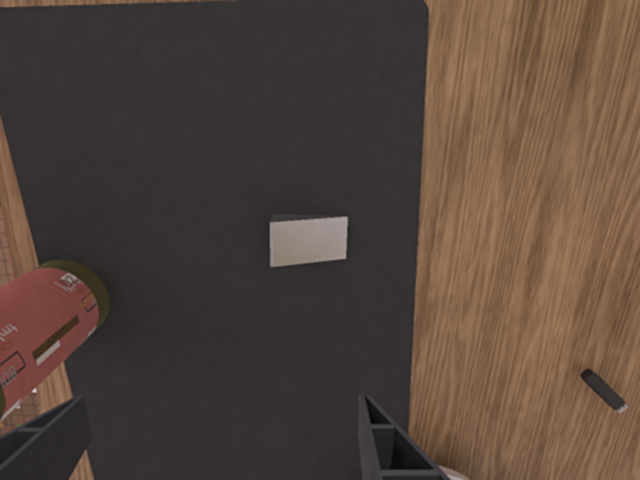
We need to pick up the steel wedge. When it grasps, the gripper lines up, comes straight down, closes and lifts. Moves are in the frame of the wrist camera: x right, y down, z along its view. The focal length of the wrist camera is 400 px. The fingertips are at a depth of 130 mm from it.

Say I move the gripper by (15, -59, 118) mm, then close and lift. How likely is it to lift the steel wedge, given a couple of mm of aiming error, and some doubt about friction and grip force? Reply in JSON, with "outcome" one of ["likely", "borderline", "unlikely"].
{"outcome": "unlikely"}
